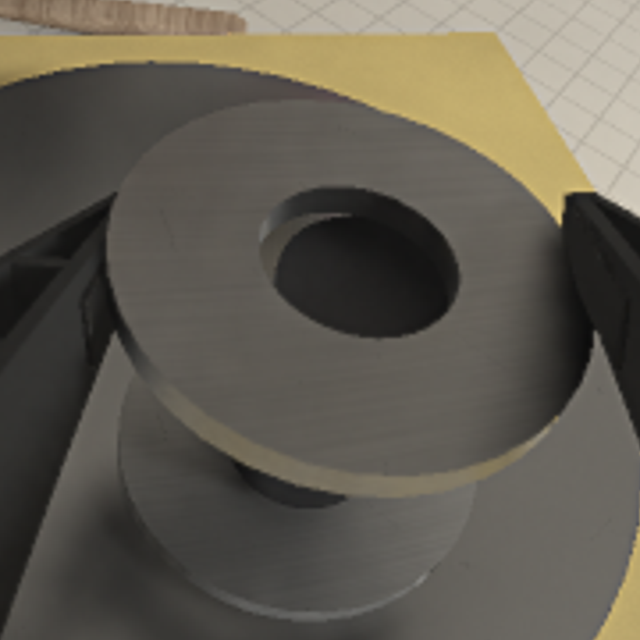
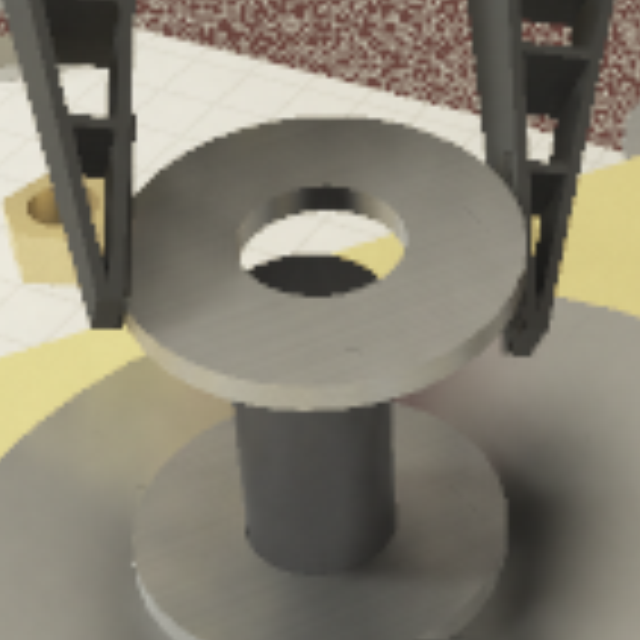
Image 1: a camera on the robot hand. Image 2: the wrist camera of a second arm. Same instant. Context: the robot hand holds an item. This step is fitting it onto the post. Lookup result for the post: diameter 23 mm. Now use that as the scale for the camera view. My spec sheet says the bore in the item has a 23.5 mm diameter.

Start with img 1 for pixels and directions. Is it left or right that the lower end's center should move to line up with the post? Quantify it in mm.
right, 2.0 mm
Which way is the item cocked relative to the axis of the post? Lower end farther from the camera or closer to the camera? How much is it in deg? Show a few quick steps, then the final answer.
Lower end at (351, 283)
10 mm back along its center line: (372, 224)
If it were straight, that would be at (372, 229)
The difference has a component of 4.5 px farther from the camera
At about 6.61 px/mm, that's 4.5 / 6.61 = 0.7 mm
Its upper end leans asin(0.7 / 10) = 4° that way, so its lower end points closer to the camera
So: closer, 4°
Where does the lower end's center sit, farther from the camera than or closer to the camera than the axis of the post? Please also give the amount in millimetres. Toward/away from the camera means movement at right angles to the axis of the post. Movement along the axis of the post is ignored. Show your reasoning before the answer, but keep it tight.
Img 1: lower end at (351, 283), post at (368, 286)
Img 2: lower end at (323, 264), post at (305, 302)
Let g be the gap along the axis, d the offset away from img 1's camera, and s the offset to the right in img 1
s ≈ -2.0 mm
In img 1 it looks -0.5 mm out along the axis: 0.64 g + 0.77 d + 0.01 s = -0.5
In img 2 it looks 5.1 mm out along the axis: 0.78 g - 0.6 d + 0.15 s = 5.1
Solving: g = 3.9 mm, d = -3.9 mm
So: closer, 3.9 mm
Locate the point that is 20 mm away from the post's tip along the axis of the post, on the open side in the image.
(413, 176)
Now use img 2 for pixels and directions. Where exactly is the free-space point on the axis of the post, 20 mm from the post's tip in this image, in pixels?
(295, 184)
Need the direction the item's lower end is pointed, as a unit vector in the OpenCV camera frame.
[-0.04, 0.76, 0.65]
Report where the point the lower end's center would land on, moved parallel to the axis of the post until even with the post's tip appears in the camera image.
(324, 286)
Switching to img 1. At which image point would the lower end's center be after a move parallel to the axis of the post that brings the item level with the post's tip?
(344, 302)
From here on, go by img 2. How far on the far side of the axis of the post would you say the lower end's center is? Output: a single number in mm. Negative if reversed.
+3.3
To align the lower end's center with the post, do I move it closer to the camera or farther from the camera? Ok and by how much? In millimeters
closer, 3.3 mm
